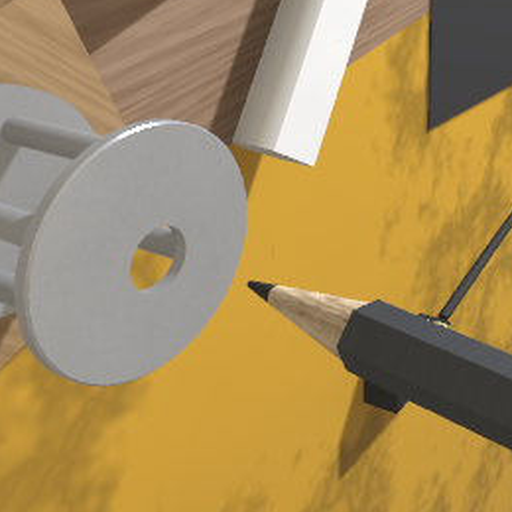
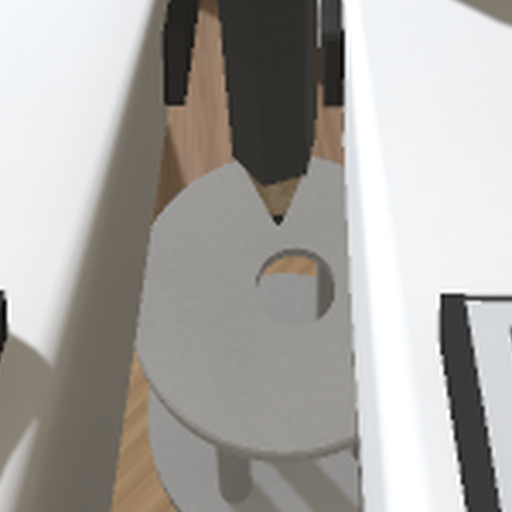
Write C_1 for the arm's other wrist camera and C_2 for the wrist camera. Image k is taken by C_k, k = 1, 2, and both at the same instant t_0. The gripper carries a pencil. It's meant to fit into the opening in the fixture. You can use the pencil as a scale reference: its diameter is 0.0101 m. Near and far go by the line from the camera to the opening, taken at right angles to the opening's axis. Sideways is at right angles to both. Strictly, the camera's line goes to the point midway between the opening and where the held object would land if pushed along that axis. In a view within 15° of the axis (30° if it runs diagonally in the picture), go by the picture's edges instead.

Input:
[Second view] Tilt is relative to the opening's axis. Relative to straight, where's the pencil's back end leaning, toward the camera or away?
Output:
It's leaning toward the camera.

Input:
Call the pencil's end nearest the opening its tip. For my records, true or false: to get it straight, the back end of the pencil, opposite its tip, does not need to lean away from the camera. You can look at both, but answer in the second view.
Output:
False

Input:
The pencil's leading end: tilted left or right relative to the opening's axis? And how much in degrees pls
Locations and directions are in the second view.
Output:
0°

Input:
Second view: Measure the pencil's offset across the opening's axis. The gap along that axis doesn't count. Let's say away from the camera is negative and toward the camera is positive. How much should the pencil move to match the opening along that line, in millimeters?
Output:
-1.6 mm

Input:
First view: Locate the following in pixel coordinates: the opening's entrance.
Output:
(159, 259)

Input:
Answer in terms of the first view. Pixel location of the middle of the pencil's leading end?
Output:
(249, 283)

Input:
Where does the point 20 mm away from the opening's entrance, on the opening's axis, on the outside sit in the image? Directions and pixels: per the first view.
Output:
(258, 290)

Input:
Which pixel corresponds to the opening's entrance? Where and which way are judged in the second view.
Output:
(295, 286)

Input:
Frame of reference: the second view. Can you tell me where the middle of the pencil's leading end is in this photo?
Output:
(278, 220)

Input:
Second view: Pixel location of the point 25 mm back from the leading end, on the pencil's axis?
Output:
(274, 135)

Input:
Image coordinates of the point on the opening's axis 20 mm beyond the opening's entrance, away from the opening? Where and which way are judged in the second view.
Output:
(295, 209)

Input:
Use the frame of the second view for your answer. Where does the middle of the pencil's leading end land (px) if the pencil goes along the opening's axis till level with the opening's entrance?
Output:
(279, 297)

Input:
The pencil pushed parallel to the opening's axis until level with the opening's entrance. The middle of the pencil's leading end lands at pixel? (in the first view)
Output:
(148, 252)
